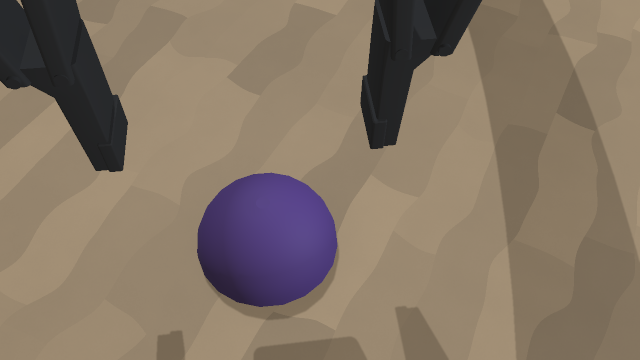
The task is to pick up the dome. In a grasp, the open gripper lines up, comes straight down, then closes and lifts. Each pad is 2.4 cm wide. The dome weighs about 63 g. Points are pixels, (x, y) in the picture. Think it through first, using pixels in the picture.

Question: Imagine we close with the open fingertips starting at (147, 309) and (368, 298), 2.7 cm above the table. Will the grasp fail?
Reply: Way in: clear.
Between the pads: nothing. They close 1.1 cm to the side of it.
Answer: Yes
